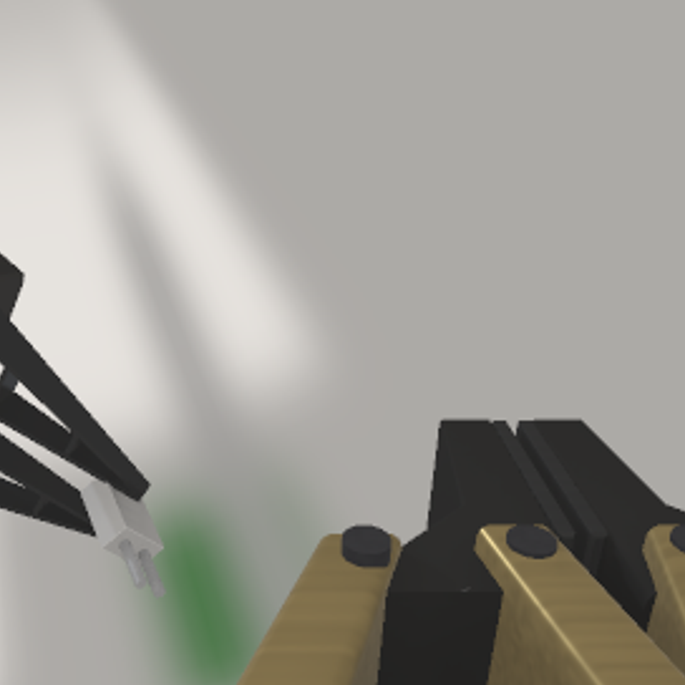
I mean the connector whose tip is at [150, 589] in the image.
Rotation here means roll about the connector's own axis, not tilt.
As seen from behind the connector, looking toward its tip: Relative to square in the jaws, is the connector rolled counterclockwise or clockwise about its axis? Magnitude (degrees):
counterclockwise, 26°

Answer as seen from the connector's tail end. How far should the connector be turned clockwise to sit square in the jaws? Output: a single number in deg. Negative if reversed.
26

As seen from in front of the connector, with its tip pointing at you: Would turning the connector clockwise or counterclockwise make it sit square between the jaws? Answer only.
counterclockwise

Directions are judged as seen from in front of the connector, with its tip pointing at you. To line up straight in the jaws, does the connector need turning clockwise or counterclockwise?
counterclockwise
